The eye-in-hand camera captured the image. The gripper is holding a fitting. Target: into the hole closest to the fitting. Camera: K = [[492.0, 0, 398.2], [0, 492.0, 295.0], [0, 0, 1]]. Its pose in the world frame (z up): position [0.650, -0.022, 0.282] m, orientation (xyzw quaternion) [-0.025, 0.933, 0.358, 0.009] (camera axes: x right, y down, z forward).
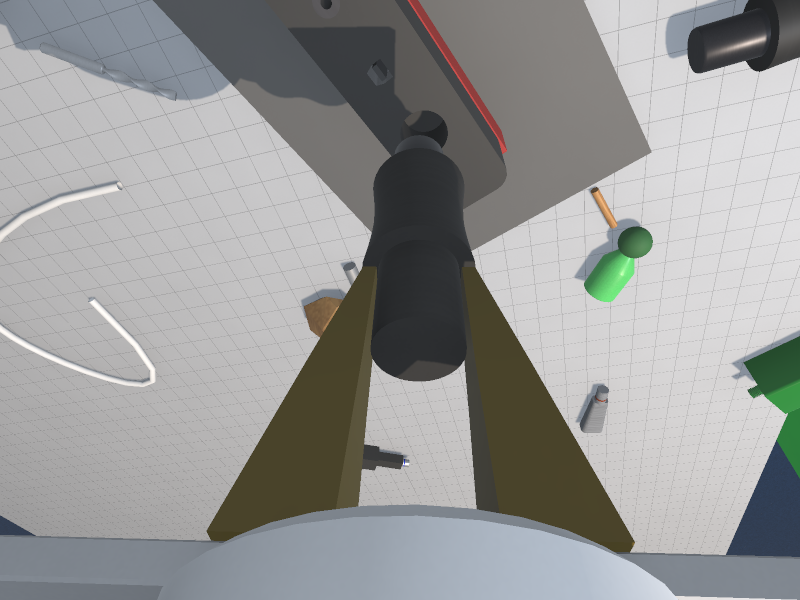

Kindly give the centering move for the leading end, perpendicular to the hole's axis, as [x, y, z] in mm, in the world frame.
[-2.1, -0.5, 0.0]
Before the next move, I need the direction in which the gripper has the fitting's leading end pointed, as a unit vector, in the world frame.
[0.00, 0.00, -1.00]
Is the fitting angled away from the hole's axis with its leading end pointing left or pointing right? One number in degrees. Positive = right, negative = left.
0
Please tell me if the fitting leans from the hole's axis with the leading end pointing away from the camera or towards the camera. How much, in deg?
0°
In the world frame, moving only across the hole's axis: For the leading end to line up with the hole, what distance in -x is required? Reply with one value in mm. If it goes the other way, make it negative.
+2
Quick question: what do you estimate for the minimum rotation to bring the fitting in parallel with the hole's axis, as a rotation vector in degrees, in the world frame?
[0, 0, 0]
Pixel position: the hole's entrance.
x=423, y=134
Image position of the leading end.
x=418, y=158
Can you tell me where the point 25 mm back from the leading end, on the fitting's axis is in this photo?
x=418, y=190
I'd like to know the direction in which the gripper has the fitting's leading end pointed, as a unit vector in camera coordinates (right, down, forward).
[0.03, -0.67, 0.74]
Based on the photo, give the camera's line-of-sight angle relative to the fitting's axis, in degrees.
26
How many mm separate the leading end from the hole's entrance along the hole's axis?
21 mm
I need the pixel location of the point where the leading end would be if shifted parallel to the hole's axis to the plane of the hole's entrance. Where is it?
x=418, y=134
